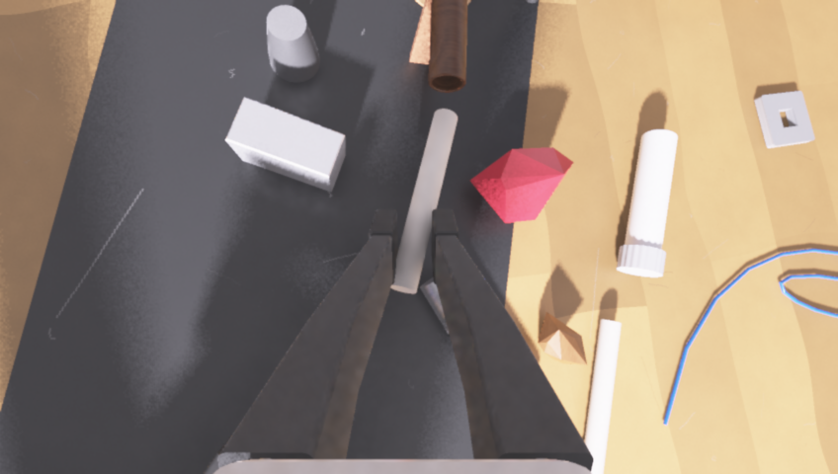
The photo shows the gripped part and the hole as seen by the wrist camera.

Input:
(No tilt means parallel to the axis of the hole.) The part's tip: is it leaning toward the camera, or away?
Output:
away
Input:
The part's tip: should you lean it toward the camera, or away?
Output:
toward
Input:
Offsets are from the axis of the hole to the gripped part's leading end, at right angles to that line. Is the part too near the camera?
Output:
No
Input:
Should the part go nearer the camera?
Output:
Yes
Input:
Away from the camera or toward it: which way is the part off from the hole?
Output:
away
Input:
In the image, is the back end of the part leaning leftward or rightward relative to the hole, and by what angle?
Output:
Leftward, 10.5°
